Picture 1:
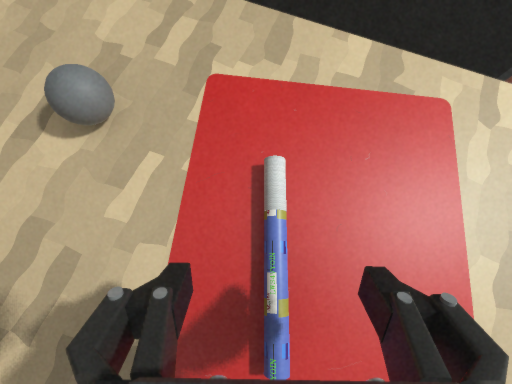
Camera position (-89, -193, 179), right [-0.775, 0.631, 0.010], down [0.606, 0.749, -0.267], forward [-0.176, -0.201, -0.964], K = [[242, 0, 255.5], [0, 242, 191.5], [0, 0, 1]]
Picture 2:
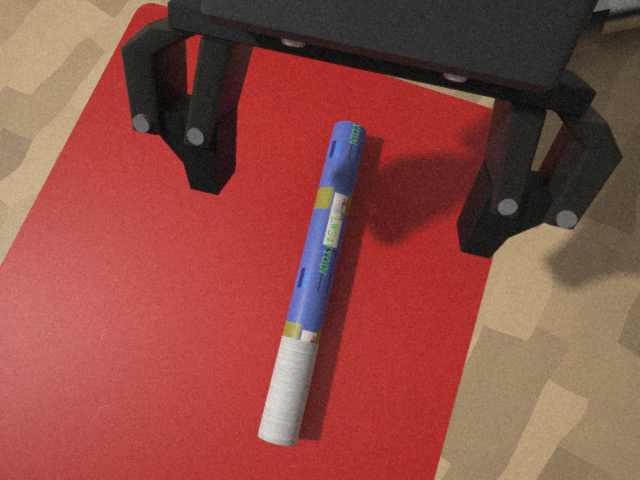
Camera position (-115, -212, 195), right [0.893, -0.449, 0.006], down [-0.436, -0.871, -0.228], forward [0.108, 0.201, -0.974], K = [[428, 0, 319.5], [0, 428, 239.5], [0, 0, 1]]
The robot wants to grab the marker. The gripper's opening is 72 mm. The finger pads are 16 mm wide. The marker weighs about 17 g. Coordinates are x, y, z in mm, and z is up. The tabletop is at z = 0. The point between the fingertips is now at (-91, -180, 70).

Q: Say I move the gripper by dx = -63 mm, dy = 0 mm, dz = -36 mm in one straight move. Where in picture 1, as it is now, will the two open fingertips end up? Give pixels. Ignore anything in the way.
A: (291, 205) and (408, 207)

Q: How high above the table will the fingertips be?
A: 34 mm

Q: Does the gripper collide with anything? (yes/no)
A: no

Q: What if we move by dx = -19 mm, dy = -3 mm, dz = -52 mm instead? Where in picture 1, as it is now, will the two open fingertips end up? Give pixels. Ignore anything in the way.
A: (232, 248) and (343, 250)

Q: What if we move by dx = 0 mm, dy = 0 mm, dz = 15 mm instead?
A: (181, 280) and (378, 284)
